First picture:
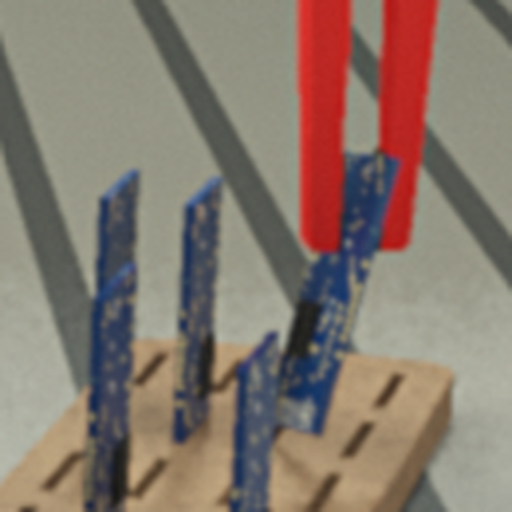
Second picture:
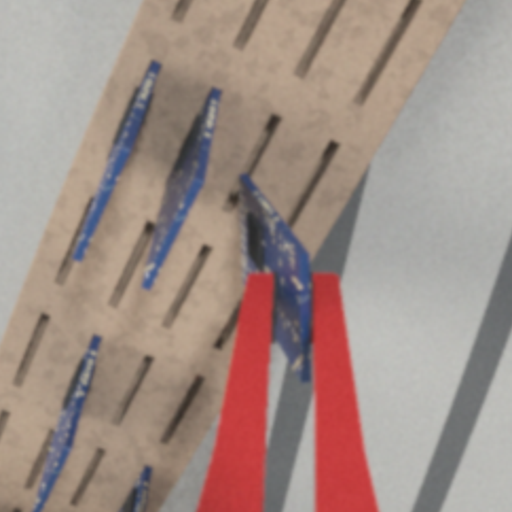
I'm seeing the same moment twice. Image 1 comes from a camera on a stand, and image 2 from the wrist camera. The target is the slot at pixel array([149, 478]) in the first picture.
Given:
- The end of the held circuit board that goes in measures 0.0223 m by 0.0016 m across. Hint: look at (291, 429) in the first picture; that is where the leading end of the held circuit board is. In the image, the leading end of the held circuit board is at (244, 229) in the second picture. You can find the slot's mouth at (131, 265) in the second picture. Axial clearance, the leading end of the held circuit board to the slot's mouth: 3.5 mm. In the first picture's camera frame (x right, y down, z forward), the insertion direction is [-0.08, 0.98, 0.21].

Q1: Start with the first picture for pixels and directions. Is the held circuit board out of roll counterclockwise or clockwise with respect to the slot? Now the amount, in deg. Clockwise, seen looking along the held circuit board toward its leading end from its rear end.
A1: 26 degrees counterclockwise
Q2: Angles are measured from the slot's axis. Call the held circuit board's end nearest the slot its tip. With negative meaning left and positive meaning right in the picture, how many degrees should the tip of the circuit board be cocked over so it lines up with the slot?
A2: 13°
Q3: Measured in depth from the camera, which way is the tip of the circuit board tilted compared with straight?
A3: Toward the camera
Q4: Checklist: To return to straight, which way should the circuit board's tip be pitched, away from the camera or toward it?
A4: The tip should be pitched 14° away from the camera.
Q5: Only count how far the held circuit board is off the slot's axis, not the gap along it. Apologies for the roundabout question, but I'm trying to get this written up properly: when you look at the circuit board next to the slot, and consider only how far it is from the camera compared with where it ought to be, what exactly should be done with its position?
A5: Move it closer to the camera
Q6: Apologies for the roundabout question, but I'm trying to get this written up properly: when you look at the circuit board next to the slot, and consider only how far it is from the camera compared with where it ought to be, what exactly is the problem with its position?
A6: It's too far from the camera
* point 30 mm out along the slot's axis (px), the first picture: (160, 264)
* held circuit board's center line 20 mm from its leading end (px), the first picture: (330, 293)
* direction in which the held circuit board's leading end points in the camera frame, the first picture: [-0.27, 0.96, -0.07]
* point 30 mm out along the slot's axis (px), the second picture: (107, 359)
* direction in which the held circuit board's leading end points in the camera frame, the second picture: [-0.28, -0.32, 0.90]
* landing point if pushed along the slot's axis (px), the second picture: (245, 219)
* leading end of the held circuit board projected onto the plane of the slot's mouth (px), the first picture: (289, 453)
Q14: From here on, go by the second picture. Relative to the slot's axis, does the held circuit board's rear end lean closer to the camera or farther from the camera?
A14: closer
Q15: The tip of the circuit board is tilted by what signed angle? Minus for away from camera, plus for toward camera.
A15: -13°
